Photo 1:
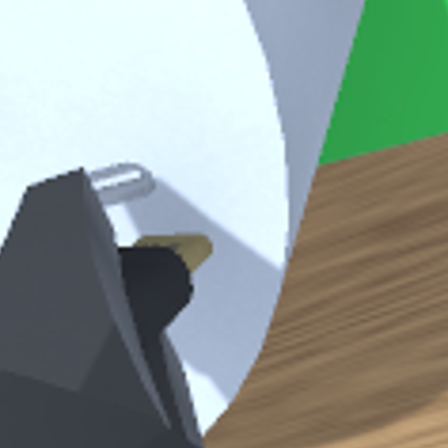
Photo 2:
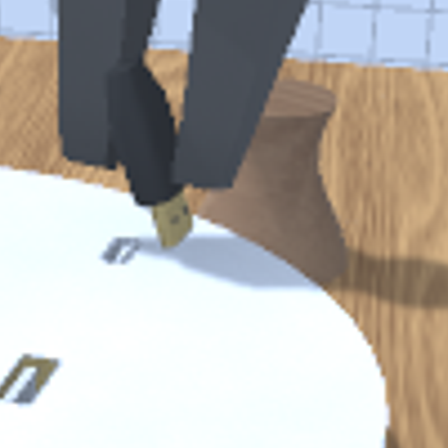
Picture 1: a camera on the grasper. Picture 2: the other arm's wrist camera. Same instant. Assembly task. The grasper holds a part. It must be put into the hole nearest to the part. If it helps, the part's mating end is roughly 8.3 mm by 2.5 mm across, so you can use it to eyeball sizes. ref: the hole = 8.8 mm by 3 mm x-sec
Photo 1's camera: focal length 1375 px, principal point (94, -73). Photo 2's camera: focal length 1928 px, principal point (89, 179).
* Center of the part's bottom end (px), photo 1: (175, 245)
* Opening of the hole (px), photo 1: (109, 186)
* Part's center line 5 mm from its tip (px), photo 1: (151, 267)
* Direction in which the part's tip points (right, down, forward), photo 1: [0.49, -0.21, 0.84]
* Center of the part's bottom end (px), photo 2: (178, 237)
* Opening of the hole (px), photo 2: (121, 250)
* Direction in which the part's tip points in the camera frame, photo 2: [0.30, 0.91, 0.27]
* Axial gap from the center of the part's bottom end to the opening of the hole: 0.0016 m
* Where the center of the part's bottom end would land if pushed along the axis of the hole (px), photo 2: (178, 247)
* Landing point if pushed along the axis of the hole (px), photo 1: (180, 234)

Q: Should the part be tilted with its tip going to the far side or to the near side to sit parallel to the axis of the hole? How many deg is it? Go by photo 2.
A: Far side, 3.8°

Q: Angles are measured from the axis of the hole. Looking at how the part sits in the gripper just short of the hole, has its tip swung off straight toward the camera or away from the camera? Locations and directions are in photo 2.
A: Its tip has swung 3.8° toward the camera.

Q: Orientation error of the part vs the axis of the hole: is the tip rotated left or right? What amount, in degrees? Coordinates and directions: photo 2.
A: Right, 19.9°

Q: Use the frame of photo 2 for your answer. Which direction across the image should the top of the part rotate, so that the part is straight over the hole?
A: Right

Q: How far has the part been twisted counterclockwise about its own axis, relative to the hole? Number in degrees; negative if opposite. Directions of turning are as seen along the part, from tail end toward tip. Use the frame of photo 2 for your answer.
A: -9.3

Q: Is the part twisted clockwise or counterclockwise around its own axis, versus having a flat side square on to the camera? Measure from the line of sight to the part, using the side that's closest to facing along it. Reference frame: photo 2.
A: Clockwise

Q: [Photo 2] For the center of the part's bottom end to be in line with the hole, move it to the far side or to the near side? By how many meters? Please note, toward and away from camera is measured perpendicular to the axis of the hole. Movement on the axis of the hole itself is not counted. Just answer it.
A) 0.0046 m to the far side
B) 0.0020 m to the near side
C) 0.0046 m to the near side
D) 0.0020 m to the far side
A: B

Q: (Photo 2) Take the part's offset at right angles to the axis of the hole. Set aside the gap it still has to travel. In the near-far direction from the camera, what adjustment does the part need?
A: Move it nearer the camera.

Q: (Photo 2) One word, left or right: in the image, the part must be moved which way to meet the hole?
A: left

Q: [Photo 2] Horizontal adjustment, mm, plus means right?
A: -8.0 mm
